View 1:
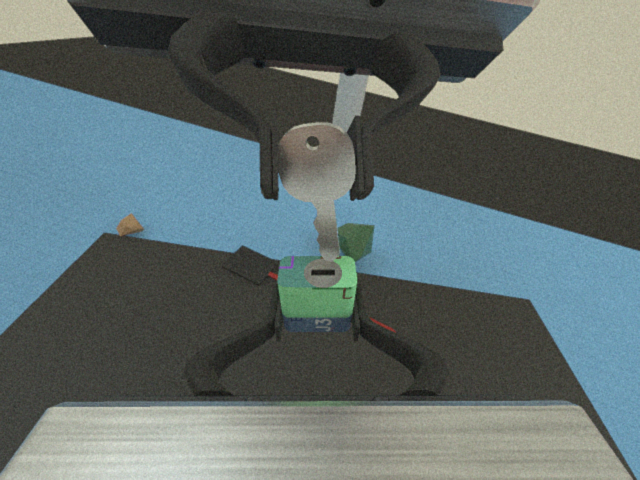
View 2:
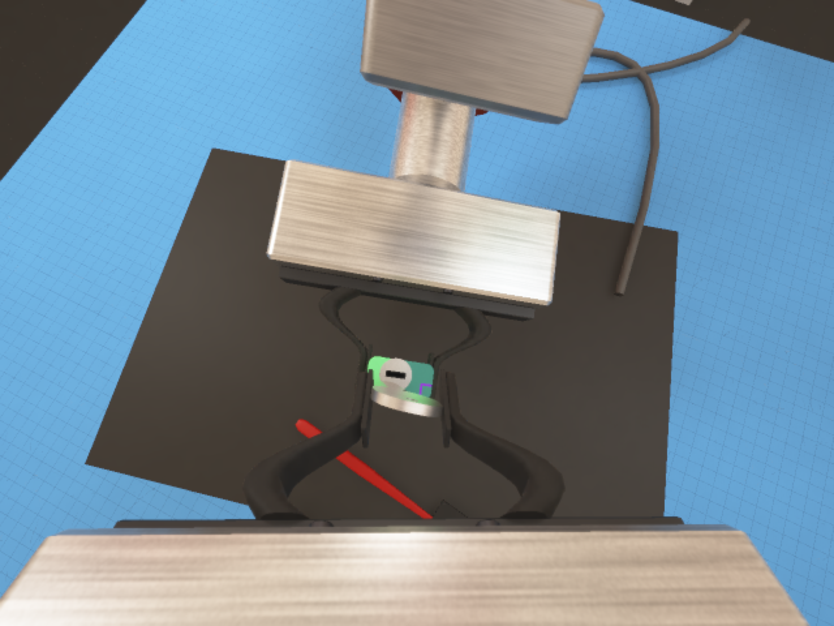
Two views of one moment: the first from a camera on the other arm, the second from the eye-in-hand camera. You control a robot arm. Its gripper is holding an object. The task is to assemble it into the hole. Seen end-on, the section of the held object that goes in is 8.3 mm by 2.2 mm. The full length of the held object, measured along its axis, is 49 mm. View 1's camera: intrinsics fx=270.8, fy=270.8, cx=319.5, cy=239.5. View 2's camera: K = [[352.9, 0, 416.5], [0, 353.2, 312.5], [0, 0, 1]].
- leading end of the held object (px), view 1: (329, 259)
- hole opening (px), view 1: (323, 272)
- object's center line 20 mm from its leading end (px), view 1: (323, 214)
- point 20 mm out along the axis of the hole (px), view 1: (324, 231)
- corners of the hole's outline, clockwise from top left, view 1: (311, 269), (334, 269), (335, 275), (311, 275)
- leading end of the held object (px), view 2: (388, 384)
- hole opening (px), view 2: (395, 374)
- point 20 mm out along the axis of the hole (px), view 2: (398, 373)
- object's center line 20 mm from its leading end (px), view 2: (397, 391)
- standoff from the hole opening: 2.3 mm
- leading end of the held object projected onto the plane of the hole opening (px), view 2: (388, 384)
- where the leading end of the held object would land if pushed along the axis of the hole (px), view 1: (329, 263)
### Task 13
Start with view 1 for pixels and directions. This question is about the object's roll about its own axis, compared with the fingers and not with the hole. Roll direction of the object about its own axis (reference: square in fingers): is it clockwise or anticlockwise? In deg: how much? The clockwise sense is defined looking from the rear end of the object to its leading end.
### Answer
14.1 deg clockwise
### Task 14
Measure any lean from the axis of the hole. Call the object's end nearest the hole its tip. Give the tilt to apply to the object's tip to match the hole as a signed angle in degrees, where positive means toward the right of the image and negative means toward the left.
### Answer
-8.1°
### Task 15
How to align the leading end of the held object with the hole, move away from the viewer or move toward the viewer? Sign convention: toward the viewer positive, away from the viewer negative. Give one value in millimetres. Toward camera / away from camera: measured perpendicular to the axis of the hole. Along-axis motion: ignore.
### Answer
4.6
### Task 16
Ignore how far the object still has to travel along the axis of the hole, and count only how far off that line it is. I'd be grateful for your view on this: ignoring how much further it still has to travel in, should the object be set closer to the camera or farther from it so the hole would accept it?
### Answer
closer
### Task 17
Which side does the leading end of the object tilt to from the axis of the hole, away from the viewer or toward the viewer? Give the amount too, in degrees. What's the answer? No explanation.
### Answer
6.4 deg toward
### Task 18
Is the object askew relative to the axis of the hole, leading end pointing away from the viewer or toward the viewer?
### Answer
toward
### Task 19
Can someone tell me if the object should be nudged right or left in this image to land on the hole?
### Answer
It should be nudged left.
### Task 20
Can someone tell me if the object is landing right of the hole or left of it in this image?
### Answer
It's landing right of it.
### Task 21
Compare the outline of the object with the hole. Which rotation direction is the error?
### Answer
Clockwise
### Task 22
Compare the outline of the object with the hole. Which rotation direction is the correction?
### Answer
Counterclockwise
